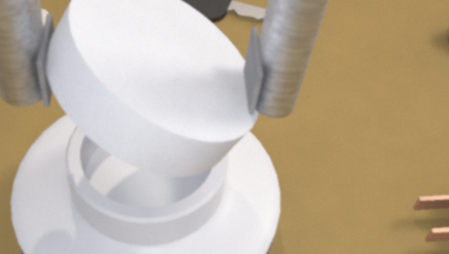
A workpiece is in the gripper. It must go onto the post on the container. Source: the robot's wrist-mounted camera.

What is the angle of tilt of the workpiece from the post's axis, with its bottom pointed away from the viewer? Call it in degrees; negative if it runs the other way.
-3

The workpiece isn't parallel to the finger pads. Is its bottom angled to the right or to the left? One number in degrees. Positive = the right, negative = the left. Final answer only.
-27

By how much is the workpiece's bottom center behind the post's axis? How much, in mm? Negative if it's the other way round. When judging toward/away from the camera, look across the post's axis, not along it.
-1.3

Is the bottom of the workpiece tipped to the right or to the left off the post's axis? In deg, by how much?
Left, 29 deg

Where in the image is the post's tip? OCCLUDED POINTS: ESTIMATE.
[148, 151]

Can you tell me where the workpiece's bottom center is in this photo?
[143, 92]

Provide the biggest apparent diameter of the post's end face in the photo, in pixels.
157 px

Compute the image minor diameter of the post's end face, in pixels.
123 px

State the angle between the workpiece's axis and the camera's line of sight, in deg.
54 deg

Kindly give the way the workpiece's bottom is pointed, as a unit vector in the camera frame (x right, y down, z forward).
[-0.54, 0.59, 0.60]

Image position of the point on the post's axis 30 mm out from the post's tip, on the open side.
[146, 77]

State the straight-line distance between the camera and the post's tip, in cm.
17.2 cm

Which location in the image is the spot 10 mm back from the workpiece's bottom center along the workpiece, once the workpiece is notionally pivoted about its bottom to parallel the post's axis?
[143, 64]

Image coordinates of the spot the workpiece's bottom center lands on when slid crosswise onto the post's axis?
[146, 89]

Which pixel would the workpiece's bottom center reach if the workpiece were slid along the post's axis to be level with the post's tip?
[145, 154]
